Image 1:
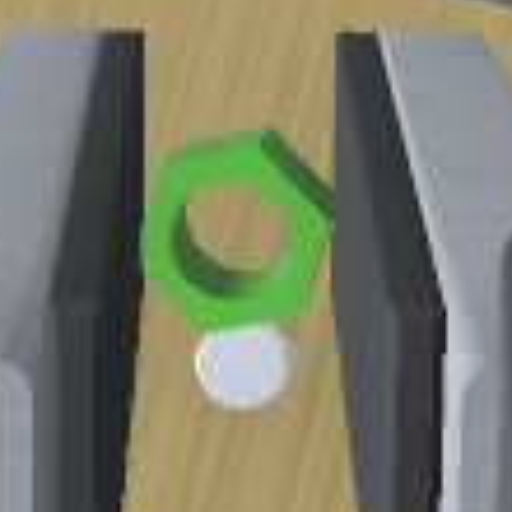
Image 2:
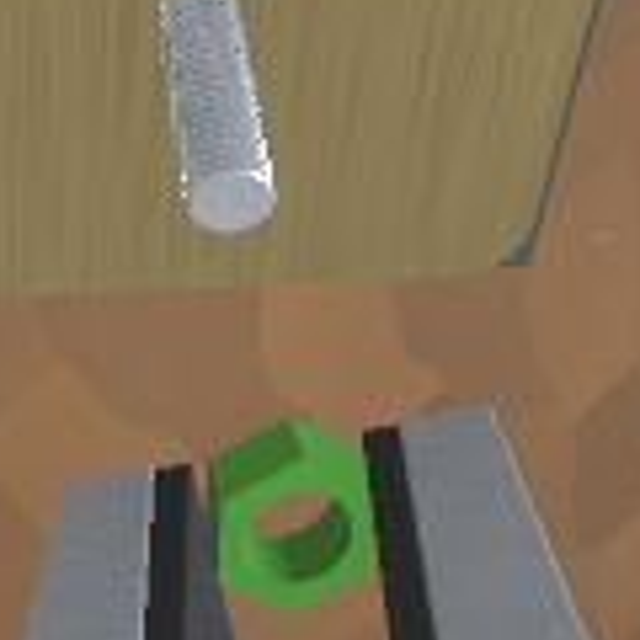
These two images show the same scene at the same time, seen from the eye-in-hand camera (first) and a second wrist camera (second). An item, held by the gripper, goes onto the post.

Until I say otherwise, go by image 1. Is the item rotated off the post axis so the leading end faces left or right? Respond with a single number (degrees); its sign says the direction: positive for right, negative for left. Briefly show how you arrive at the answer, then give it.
Leading end at (244, 214)
10 mm back along its center line: (214, 269)
If it were straight, that would be at (239, 205)
The difference has a component of 25.0 px left
At about 19.23 px/mm, that's 25.0 / 19.23 = 1.3 mm
Its tail end leans asin(1.3 / 10) = 7° that way, so its leading end points right
=> 7
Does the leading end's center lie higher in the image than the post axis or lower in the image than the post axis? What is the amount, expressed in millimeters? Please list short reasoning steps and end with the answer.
Leading end at (244, 214), post at (242, 363)
Gap along the axis ≈ 17.0 mm
Pushed straight on, it lands at (252, 226)
Its miss has a component of 136.1 px up in the image
Scale that way ≈ 15.89 px/mm
Offset = 136.1 / 15.89 = 8.6 mm
=> Higher, 8.6 mm
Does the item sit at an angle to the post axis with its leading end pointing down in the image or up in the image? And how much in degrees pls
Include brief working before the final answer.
Leading end at (244, 214)
10 mm back along its center line: (214, 269)
If it were straight, that would be at (239, 205)
The difference has a component of 63.6 px down in the image
At about 19.46 px/mm, that's 63.6 / 19.46 = 3.3 mm
Its tail end leans asin(3.3 / 10) = 19° that way, so its leading end points up in the image
=> Up, 19 degrees
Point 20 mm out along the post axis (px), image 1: (231, 370)
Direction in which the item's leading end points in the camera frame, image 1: [0.18, -0.15, 0.97]
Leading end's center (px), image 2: (281, 490)
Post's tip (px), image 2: (231, 203)
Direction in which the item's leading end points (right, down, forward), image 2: [-0.22, -0.44, 0.87]
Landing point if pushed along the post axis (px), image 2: (246, 290)
